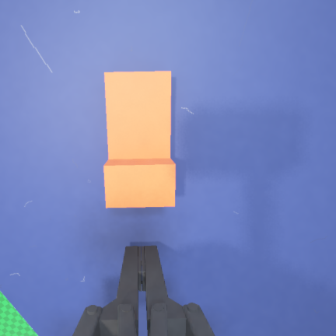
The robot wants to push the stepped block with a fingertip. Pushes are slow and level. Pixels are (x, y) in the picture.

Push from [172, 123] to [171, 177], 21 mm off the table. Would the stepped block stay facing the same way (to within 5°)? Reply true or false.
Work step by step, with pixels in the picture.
In the picture, it goes mostly down.
The center of mass is at [139, 149].
The push's line passes right of the center of mass.
Pushing down, right of the center of mass, turns it clockwise.
Answer: false
